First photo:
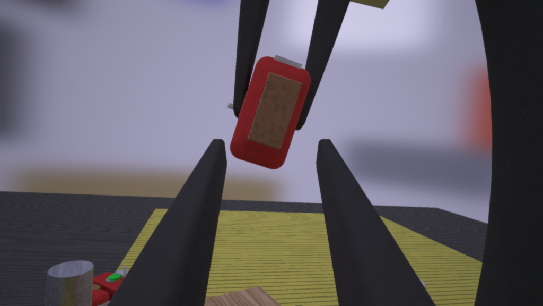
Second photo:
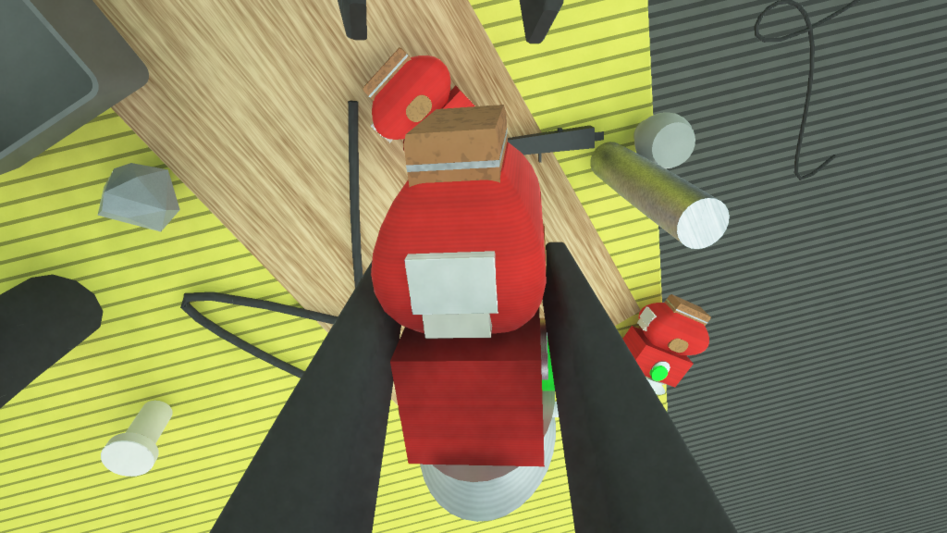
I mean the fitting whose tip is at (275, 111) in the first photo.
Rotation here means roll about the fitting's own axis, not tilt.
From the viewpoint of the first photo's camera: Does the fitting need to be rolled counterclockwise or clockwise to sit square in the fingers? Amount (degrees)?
Counterclockwise, 6°

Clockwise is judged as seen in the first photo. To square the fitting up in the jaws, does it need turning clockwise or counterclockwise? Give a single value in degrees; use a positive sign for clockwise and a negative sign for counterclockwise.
-6
